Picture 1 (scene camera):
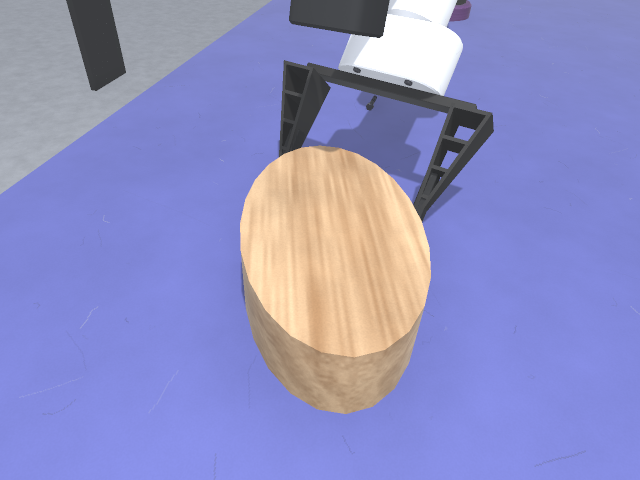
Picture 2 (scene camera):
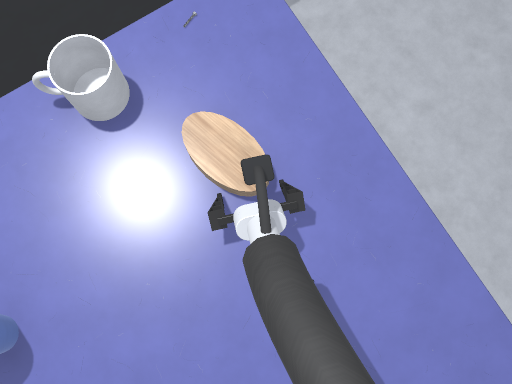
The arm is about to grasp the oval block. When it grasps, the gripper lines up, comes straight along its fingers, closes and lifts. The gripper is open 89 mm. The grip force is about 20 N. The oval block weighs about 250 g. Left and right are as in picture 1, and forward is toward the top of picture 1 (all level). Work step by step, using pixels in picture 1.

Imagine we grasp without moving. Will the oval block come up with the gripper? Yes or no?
Open fingertips: (285, 175) and (408, 221)
Their height above the table: 10 mm
Way in: clear.
The fingers overlap it by 18 mm from their tips.
They meet a corner or a slope.
That's too steep for friction to hold.
Answer: No
